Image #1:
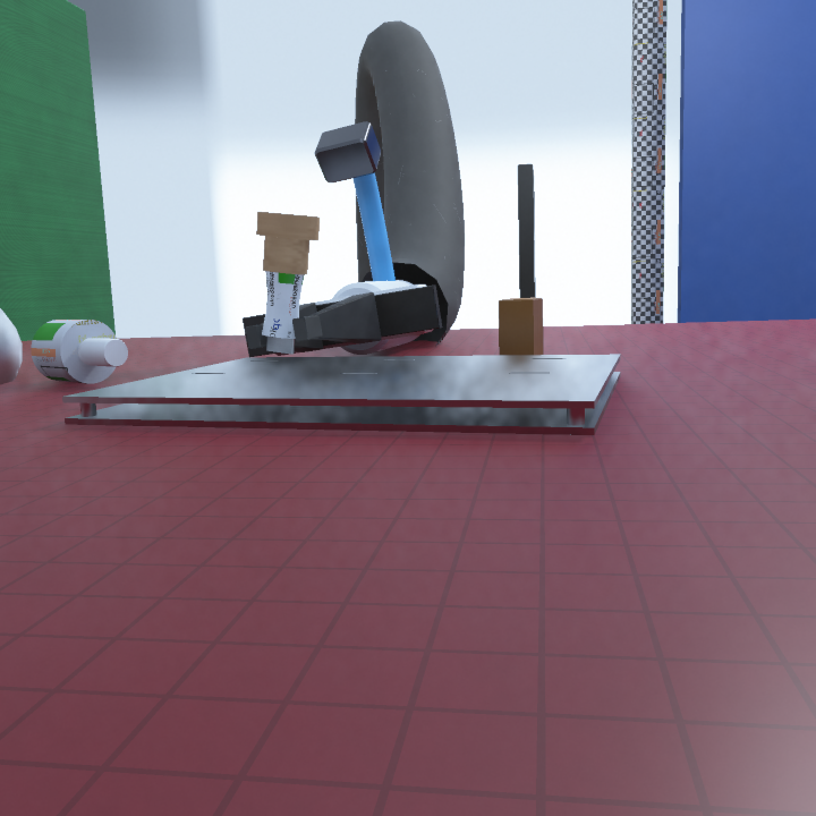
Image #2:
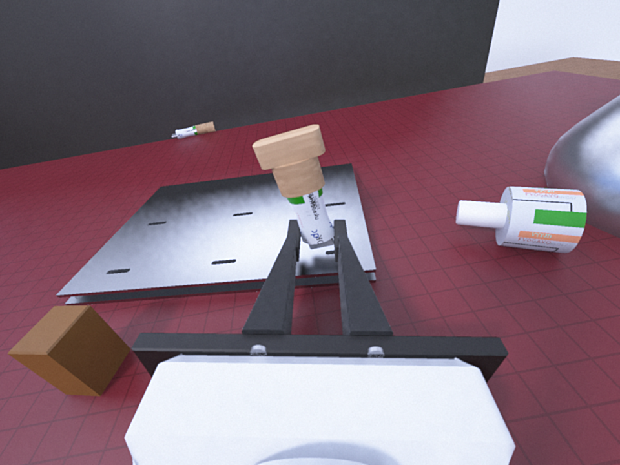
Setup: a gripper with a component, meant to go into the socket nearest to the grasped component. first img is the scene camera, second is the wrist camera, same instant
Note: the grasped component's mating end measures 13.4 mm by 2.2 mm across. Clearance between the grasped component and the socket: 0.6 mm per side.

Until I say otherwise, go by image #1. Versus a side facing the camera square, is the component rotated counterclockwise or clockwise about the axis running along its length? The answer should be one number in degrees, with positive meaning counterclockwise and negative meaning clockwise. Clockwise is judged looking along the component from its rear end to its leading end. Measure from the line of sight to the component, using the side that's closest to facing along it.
-25
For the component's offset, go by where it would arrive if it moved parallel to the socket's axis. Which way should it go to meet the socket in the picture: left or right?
Left
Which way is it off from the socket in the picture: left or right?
Right
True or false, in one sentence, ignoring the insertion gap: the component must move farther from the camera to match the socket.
True, it must move farther from the camera.
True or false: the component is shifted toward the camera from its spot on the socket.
True
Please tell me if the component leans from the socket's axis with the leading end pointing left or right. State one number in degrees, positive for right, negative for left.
-7
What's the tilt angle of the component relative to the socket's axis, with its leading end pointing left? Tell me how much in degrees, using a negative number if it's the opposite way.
7
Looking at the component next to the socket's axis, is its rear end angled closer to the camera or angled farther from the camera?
Closer
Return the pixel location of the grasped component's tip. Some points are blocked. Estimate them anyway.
(279, 352)
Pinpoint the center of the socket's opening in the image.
(264, 360)
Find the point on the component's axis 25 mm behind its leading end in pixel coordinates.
(283, 296)
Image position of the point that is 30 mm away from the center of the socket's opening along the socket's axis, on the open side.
(260, 294)
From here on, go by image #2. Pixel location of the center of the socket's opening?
(338, 251)
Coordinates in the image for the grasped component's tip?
(322, 246)
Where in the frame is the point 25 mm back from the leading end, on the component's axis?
(309, 207)
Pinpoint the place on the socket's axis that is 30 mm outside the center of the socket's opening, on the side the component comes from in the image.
(333, 203)
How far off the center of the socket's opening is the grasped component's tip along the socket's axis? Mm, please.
3.9 mm
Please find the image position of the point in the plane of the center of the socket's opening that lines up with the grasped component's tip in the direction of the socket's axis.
(322, 251)
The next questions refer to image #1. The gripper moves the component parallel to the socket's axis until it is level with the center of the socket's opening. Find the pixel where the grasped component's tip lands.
(280, 360)
